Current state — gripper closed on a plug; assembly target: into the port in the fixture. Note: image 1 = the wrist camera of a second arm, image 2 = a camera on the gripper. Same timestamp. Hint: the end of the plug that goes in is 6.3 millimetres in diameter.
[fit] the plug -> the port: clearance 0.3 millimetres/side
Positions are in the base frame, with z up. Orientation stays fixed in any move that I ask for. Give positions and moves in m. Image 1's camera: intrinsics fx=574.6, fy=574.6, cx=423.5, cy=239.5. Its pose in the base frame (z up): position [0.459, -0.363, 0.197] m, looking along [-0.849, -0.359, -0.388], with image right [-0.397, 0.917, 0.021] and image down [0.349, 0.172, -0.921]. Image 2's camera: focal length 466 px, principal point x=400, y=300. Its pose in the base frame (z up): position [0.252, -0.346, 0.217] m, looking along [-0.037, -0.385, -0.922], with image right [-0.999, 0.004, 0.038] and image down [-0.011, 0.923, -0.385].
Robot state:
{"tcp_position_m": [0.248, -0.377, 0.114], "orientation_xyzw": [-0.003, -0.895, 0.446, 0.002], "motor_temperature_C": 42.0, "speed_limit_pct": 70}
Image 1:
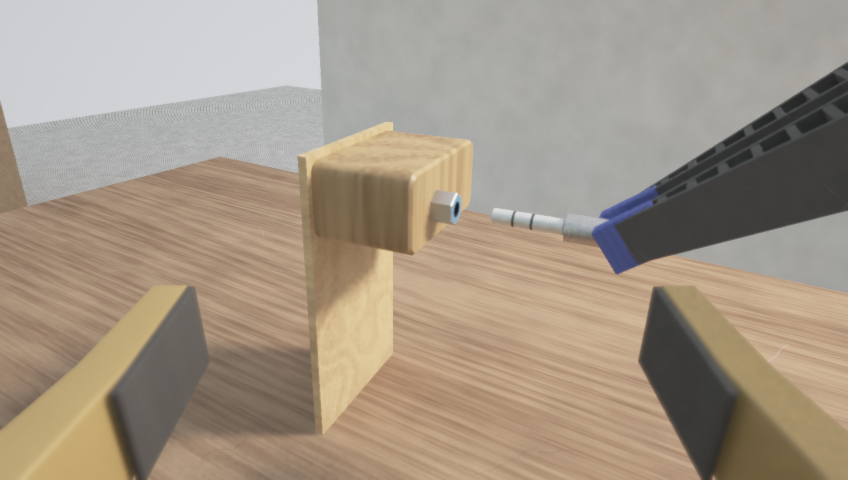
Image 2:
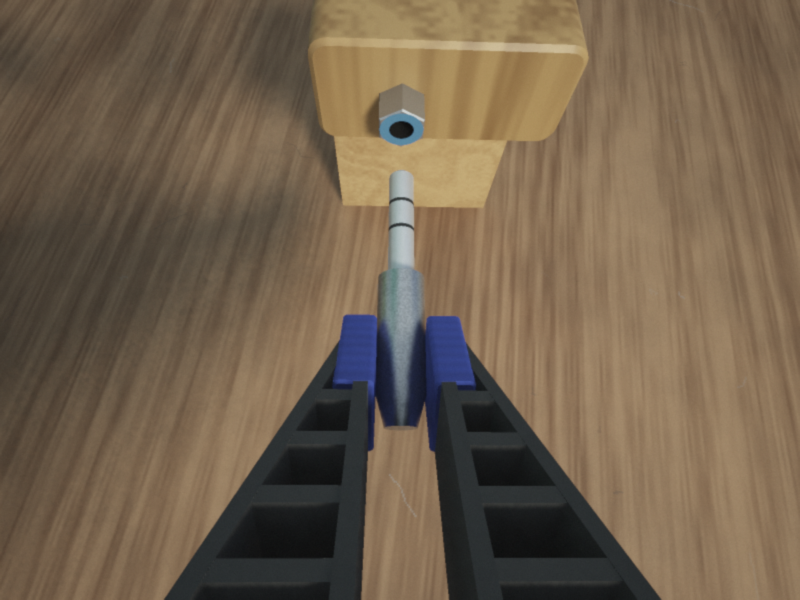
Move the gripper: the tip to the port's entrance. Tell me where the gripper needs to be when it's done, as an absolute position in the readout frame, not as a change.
[0.248, -0.392, 0.114]
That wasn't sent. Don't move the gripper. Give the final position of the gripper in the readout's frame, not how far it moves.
[0.248, -0.377, 0.114]
